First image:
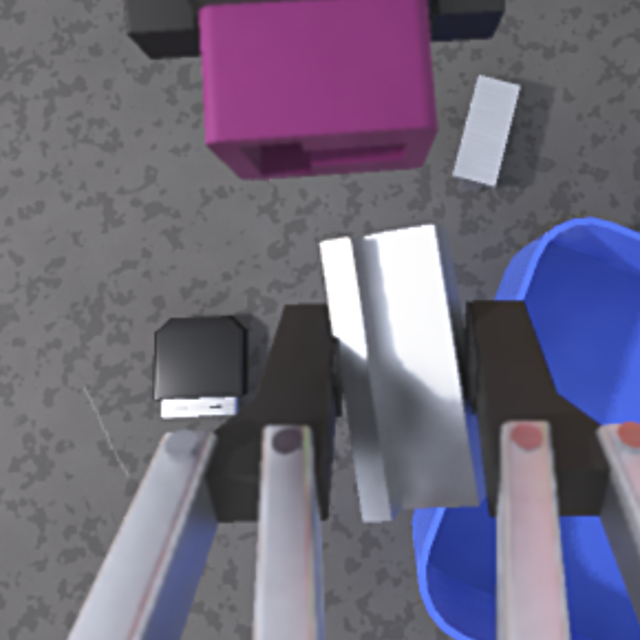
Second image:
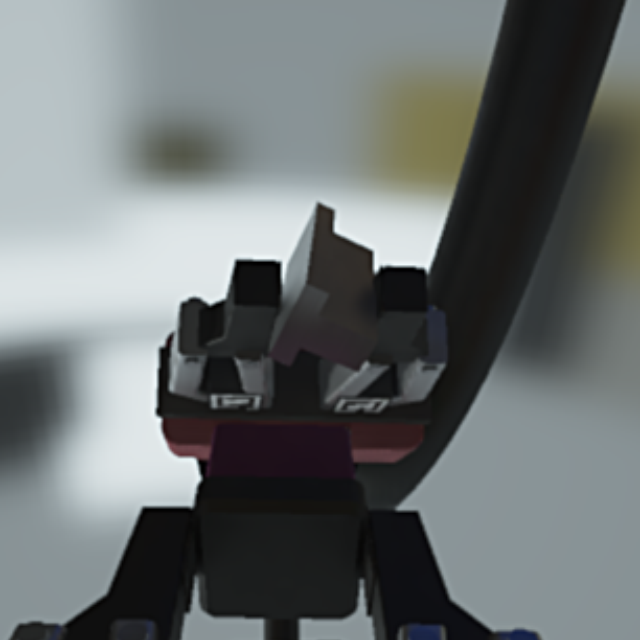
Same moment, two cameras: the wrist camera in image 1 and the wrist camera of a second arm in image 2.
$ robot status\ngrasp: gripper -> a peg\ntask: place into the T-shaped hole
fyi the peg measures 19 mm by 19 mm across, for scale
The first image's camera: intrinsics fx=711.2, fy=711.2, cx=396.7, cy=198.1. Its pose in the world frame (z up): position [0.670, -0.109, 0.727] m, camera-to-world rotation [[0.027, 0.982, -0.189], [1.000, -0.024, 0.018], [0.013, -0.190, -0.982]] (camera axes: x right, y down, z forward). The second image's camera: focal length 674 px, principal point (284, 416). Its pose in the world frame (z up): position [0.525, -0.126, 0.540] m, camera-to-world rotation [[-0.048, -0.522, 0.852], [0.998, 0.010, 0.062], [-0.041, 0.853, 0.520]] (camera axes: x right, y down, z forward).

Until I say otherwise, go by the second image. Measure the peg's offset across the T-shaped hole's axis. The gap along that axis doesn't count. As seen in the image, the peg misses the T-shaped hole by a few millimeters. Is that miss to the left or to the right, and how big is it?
To the right, 10.9 mm

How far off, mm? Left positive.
-10.9 mm

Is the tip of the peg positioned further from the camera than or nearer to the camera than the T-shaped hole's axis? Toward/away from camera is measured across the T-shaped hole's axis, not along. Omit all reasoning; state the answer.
Nearer

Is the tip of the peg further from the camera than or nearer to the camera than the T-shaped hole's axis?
Nearer

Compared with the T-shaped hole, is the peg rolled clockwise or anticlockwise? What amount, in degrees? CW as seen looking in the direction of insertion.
Anticlockwise, 23°

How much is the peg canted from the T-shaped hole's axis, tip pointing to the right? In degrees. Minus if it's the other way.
-5
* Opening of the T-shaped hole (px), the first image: (328, 157)
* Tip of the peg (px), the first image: (390, 233)
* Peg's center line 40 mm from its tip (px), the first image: (426, 456)
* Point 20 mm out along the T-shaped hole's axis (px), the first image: (337, 299)
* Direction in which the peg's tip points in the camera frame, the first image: [-0.16, -0.98, 0.09]
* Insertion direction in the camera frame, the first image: [-0.08, -0.99, 0.13]
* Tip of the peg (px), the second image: (327, 339)
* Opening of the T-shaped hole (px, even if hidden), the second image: (280, 477)
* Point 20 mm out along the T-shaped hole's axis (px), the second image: (281, 425)
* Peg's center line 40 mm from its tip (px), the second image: (333, 260)
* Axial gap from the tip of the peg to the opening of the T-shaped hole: 8.8 mm
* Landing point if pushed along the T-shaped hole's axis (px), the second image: (329, 361)
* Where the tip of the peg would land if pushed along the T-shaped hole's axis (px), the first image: (387, 185)

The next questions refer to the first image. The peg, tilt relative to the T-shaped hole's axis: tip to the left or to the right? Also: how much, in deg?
Left, 5°

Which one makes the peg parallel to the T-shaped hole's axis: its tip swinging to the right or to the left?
Right
